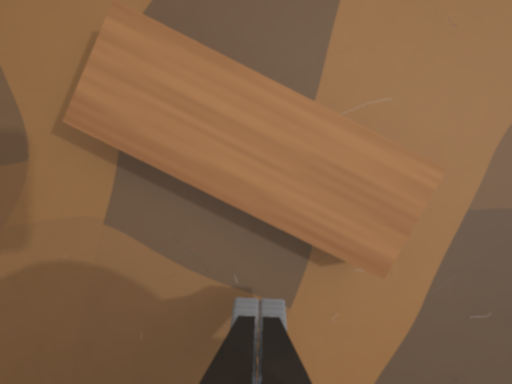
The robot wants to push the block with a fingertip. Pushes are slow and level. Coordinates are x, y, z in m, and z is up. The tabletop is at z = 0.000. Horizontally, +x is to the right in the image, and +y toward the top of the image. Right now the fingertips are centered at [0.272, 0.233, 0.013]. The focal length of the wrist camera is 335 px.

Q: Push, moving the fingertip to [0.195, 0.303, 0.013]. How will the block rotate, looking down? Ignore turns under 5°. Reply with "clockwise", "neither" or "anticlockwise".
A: neither

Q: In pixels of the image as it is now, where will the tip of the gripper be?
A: [2, 78]

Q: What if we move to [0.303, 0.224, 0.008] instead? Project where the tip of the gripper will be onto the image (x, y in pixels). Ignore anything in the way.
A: [354, 326]

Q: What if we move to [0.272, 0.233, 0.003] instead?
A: [259, 294]
